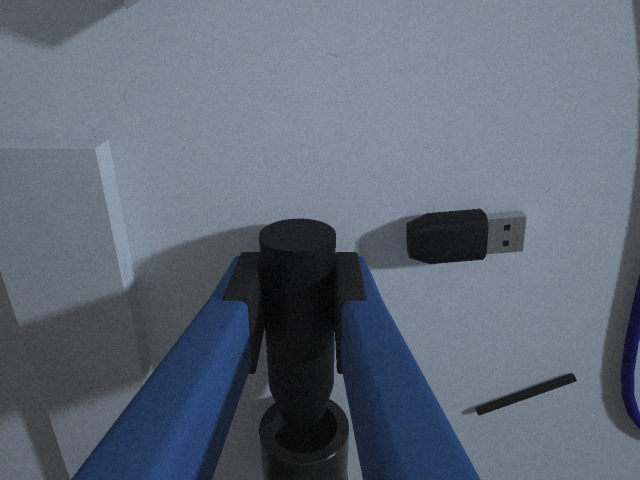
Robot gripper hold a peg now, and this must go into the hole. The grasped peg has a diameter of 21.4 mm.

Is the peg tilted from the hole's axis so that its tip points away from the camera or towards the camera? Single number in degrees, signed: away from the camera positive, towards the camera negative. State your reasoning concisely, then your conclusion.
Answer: Tip at (302, 410)
50 mm back along its center line: (298, 285)
If it were straight, that would be at (299, 285)
The difference has a component of 0.0 px away from the camera
At about 1.79 px/mm, that's 0.0 / 1.79 = 0.0 mm
Its tail end leans asin(0.0 / 50) = 0° that way
Final answer: 0
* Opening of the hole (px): (304, 425)
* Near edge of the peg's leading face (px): (302, 427)
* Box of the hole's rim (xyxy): [271, 400, 336, 453]
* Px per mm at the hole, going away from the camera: 2.3
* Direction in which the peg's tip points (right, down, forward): [0.00, 0.90, 0.44]
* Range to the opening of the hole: 17.5 cm
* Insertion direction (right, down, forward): [0.00, 0.90, 0.44]
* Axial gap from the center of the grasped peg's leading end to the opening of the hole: 7.1 mm
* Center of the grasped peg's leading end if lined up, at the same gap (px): (303, 410)
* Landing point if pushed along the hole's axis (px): (302, 425)
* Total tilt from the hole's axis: 0°
